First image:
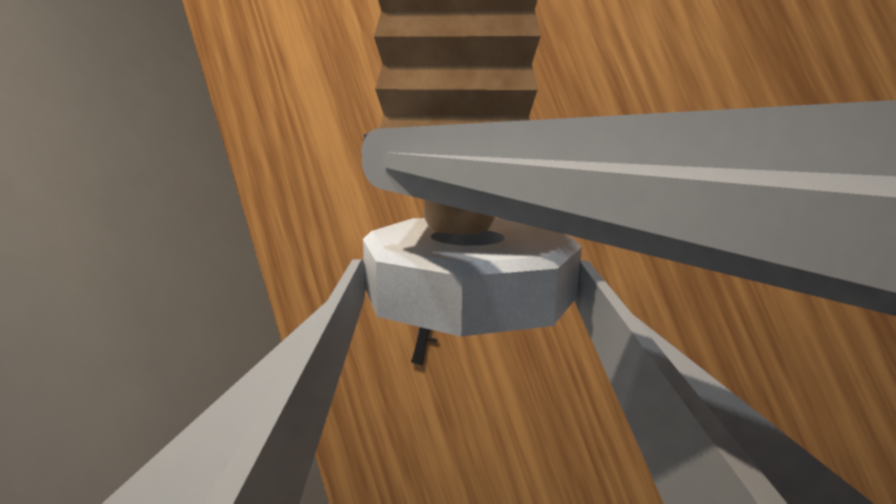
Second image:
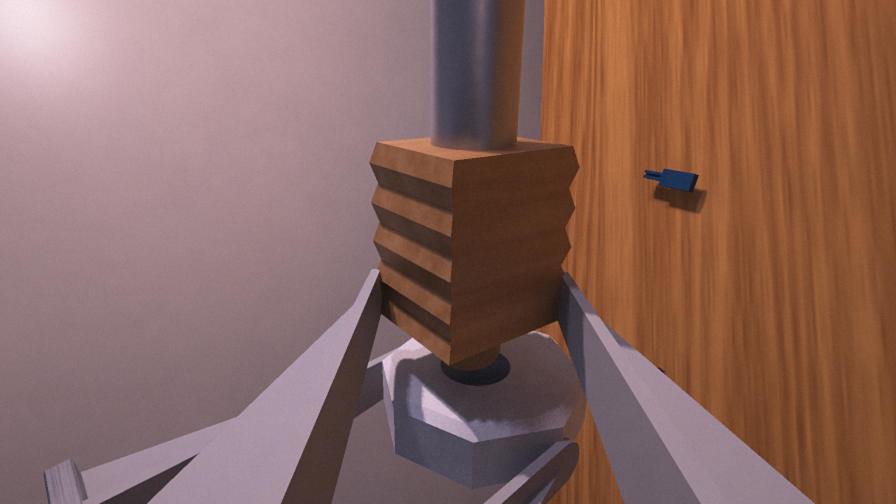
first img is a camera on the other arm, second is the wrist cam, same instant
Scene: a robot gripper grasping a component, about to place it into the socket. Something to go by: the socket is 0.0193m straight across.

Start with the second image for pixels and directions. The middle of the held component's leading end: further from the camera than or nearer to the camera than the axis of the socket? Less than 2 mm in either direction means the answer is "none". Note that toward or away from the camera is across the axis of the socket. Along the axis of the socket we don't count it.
none
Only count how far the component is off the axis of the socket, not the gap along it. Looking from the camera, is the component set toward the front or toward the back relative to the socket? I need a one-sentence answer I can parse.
It is set toward the back.
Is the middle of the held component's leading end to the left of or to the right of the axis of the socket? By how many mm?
2.3 mm left
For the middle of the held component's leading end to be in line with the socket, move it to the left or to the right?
Right
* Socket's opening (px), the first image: (467, 236)
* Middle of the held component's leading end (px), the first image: (459, 227)
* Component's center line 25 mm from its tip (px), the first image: (461, 126)
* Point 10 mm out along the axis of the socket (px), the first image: (468, 198)
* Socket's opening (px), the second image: (475, 364)
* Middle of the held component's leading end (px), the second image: (467, 354)
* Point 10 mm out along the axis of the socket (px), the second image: (476, 333)
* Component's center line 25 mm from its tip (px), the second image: (469, 271)
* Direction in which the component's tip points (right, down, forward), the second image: [-0.01, 0.94, 0.35]
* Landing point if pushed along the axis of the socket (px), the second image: (467, 362)
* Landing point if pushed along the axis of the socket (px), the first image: (458, 237)
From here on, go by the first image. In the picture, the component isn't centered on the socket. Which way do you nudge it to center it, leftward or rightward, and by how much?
Rightward, 2.3 mm
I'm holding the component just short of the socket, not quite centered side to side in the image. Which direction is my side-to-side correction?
Rightward.
